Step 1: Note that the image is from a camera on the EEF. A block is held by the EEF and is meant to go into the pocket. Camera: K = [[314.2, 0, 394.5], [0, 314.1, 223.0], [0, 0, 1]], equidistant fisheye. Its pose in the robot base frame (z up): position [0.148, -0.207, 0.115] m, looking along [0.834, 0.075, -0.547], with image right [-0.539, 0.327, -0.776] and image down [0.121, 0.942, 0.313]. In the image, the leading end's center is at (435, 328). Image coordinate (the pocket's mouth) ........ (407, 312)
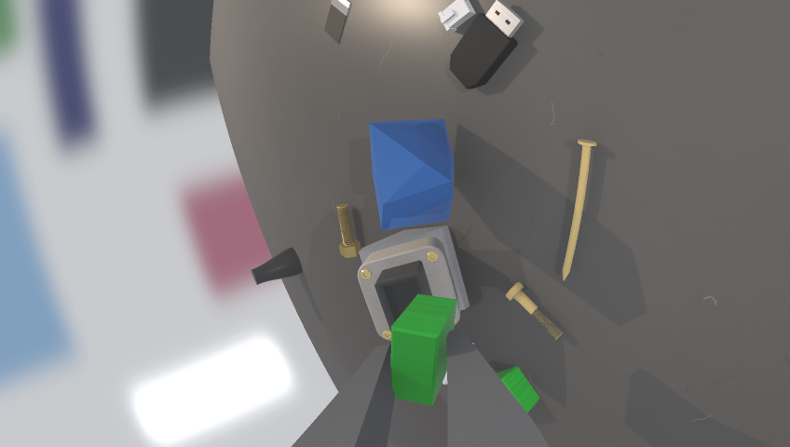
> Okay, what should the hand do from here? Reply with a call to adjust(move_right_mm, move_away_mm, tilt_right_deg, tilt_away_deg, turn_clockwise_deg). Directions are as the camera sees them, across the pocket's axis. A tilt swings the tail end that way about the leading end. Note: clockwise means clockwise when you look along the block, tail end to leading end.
adjust(-11.8, 6.3, 14, -2, -19)
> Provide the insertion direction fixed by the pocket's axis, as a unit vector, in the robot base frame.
[0.73, -0.04, -0.68]
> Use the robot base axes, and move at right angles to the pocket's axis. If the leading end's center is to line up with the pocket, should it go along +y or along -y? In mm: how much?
+y, 1.0 mm
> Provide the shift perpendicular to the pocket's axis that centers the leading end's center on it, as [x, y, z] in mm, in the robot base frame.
[9.1, 1.0, 9.7]
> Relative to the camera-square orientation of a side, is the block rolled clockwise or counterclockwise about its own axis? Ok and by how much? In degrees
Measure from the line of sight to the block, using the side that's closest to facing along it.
counterclockwise, 21°
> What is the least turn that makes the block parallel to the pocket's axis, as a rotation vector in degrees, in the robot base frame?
[-3, -13, -3]
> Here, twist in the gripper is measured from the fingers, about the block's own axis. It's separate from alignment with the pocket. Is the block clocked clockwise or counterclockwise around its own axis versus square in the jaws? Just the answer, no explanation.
clockwise
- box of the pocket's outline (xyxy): [382, 280, 431, 341]
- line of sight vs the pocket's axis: 26°
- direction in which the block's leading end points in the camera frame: [0.36, -0.16, 0.92]
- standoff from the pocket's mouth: 24.7 mm
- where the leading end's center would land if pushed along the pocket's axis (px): (435, 301)
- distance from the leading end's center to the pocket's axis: 13.4 mm
